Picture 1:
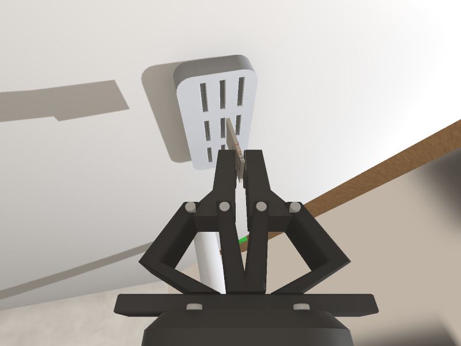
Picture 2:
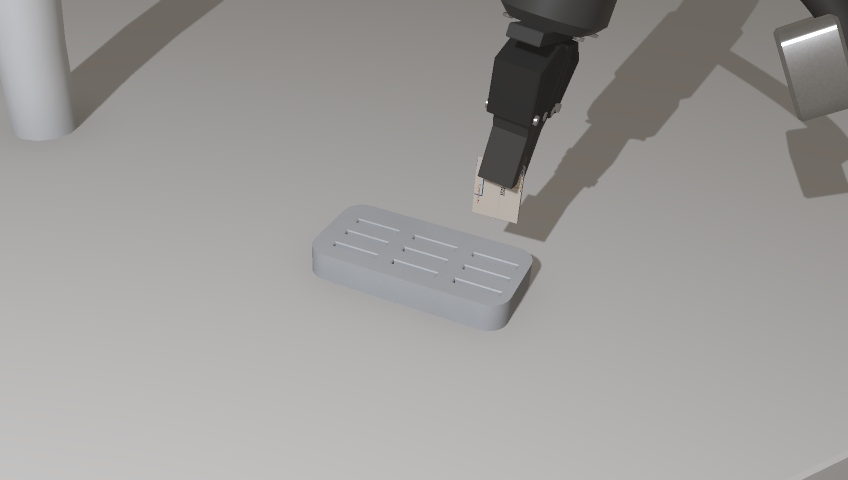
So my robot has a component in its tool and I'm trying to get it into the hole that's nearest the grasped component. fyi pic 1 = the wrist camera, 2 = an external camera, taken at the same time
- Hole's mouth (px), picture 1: x=222, y=96
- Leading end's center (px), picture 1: x=227, y=131
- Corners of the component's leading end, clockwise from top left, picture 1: x=226, y=118, x=229, y=117, x=229, y=142, x=226, y=142
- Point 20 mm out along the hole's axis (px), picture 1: x=229, y=116
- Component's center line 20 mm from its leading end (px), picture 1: x=236, y=156
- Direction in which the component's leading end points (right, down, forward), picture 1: [-0.26, -0.84, 0.48]
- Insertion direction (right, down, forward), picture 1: [-0.26, -0.84, 0.48]
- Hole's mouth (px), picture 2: x=485, y=273
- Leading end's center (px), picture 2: x=494, y=217
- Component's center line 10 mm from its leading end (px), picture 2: x=496, y=200
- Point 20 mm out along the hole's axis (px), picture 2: x=489, y=241
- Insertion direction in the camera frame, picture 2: [-0.05, 0.83, 0.55]
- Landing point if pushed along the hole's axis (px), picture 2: x=488, y=268
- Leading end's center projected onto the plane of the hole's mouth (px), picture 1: x=216, y=97

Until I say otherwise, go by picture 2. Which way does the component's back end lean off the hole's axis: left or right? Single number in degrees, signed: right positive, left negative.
0

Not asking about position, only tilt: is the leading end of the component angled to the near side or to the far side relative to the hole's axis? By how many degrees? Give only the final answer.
0°

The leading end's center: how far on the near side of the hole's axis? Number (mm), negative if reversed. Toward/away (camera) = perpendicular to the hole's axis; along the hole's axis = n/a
-4.2

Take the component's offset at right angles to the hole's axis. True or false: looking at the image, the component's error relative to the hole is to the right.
True

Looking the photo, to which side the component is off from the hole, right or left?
Right

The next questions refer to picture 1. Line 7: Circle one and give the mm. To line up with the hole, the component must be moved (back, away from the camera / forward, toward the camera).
Back, away from the camera, 1.1 mm

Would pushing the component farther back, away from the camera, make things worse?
No
